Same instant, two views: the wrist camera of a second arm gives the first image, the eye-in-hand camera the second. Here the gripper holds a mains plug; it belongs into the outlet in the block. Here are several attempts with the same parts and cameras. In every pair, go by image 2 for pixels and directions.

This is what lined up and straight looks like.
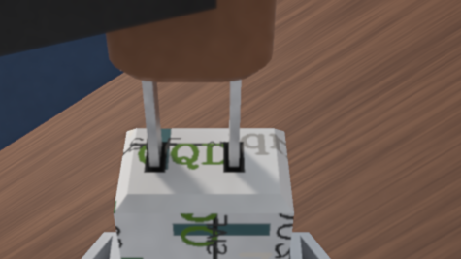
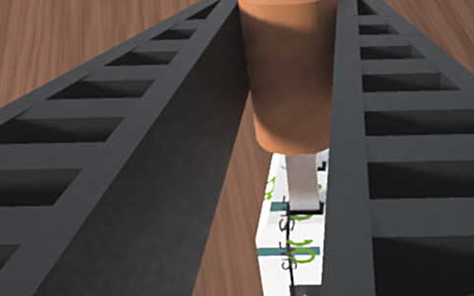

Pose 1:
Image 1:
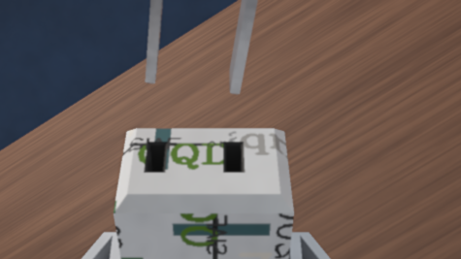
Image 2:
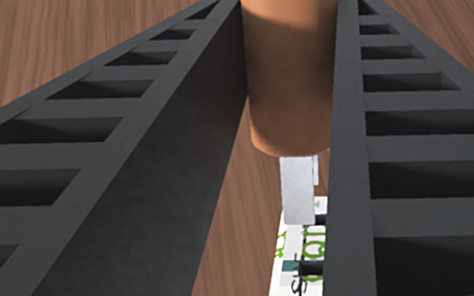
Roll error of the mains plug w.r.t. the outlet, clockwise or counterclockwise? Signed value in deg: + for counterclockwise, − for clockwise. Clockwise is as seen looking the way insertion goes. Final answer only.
0

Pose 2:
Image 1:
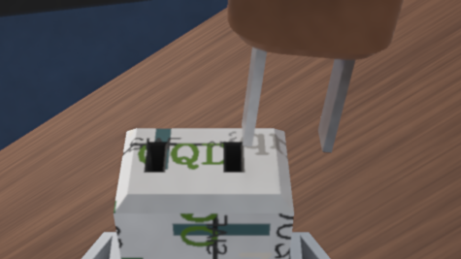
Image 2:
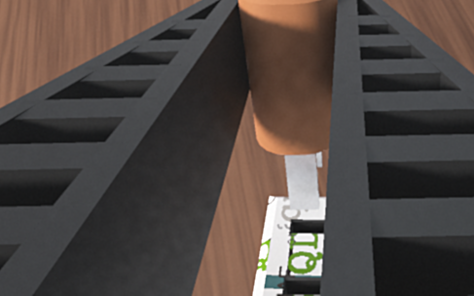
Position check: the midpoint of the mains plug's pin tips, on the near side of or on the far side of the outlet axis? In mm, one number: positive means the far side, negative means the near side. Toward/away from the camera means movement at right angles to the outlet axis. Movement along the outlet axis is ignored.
14.7
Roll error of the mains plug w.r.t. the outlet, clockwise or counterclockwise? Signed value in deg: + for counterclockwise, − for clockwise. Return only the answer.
0
